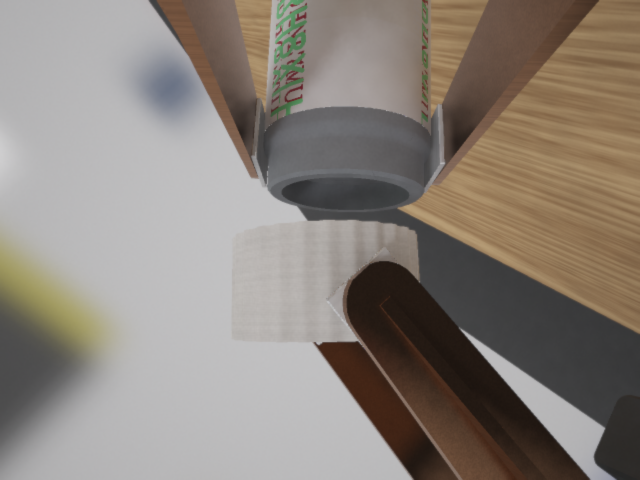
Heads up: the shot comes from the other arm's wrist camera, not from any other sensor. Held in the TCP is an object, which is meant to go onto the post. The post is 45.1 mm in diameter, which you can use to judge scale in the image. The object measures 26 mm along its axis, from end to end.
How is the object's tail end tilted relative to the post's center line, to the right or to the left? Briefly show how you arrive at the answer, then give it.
Leading end at [324, 239]
20 mm back along its center line: [326, 311]
If it were straight, that would be at [321, 311]
The difference has a component of 4.4 px to the right
At about 3.63 px/mm, that's 4.4 / 3.63 = 1.2 mm
Its tail end leans asin(1.2 / 20) = 3° that way, so its leading end points to the left
=> Right
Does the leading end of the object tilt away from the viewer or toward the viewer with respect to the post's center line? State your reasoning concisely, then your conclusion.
If it were straight, the object would be seen about 82° from end-on
It's seen about 80° from end-on
Its tail end leans 82 - 80 = 2° toward the viewer, so its leading end points away from the viewer
=> Away
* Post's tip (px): [344, 196]
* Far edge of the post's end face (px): [342, 211]
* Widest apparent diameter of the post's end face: 150 px
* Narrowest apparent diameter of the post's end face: 38 px
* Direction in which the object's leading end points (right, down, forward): [-0.02, -0.98, 0.18]
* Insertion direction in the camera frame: [0.04, -0.99, 0.15]
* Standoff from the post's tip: 13.4 mm
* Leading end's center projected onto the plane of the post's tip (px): [326, 193]
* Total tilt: 4°
